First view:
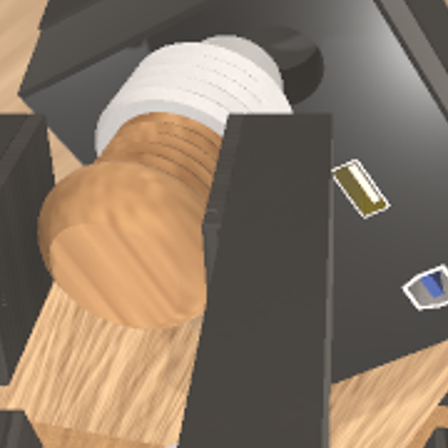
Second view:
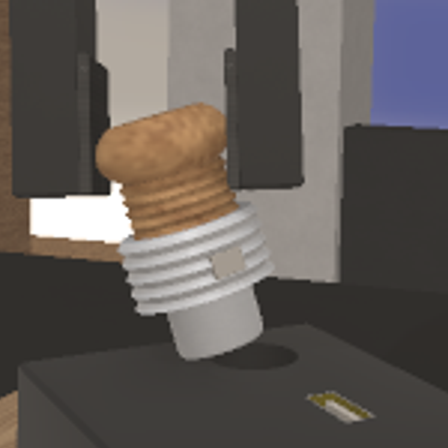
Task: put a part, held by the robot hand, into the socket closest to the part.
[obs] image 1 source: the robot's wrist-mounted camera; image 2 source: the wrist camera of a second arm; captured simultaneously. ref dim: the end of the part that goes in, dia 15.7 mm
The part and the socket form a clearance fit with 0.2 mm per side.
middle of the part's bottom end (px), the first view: (235, 76)
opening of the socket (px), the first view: (273, 68)
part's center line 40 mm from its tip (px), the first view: (122, 263)
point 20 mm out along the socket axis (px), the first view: (272, 151)
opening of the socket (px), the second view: (254, 356)
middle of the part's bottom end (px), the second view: (222, 342)
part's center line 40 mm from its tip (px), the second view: (158, 128)
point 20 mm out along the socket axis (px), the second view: (257, 246)
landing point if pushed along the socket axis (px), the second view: (222, 355)
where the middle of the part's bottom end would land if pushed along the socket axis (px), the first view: (236, 67)
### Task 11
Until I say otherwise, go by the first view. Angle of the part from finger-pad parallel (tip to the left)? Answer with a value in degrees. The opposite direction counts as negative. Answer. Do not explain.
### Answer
-14
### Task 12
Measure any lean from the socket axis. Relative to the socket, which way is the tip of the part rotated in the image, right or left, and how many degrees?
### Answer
Right, 18 degrees
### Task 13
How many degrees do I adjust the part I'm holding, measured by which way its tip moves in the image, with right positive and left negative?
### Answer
-18°
